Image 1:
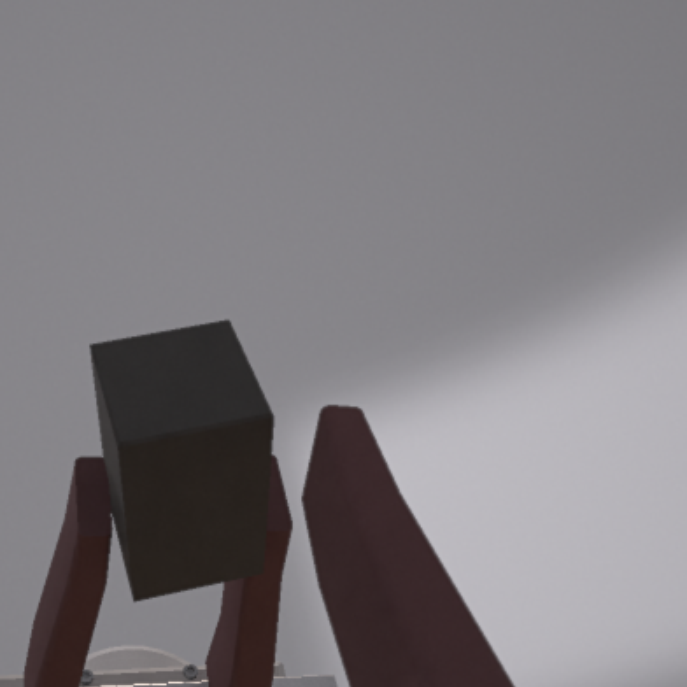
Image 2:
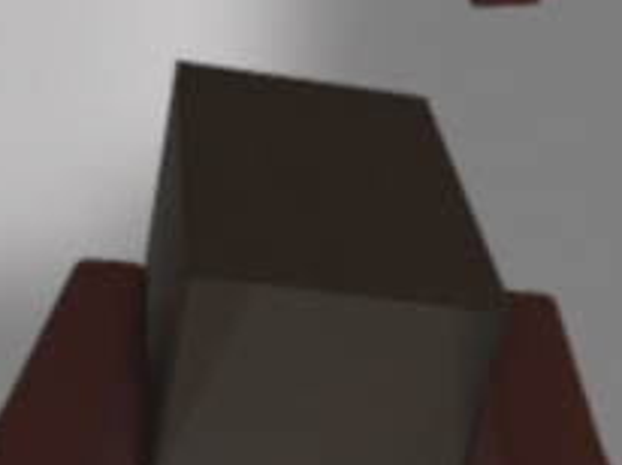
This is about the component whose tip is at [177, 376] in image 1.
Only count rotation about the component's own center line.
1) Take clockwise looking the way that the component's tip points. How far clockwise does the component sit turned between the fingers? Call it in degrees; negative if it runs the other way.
7
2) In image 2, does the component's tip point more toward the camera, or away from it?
Away
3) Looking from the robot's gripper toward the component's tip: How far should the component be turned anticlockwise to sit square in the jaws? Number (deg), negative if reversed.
7
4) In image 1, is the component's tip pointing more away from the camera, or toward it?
Toward
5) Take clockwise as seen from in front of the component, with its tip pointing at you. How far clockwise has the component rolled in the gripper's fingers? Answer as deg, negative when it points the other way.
-7
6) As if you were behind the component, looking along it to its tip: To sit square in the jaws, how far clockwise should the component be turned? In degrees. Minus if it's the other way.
-7
